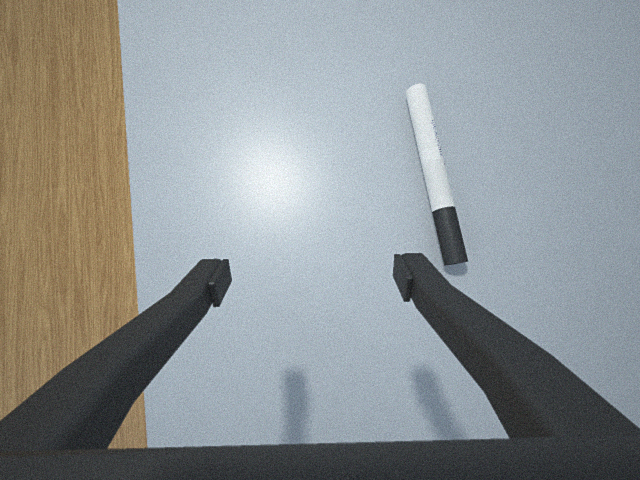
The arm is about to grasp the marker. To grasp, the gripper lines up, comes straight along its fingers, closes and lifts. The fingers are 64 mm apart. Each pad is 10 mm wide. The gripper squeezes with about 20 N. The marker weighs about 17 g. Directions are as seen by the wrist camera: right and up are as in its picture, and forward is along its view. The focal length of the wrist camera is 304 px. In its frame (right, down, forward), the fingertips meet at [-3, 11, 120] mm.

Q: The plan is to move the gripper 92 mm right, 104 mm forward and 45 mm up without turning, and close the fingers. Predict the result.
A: It's held firmly, and lifts cleanly.

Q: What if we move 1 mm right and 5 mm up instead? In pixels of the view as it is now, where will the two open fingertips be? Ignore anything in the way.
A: [232, 256] and [394, 251]

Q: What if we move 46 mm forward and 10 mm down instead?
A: [255, 278] and [372, 275]

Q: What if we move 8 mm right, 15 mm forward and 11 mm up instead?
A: [259, 242] and [403, 238]

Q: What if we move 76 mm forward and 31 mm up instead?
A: [265, 210] and [364, 207]

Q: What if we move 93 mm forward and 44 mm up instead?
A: [269, 194] and [361, 191]

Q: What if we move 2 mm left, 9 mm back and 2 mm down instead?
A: [218, 277] and [394, 272]

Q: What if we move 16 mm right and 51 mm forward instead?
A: [286, 260] and [400, 257]

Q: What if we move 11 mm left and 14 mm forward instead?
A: [215, 266] and [360, 262]
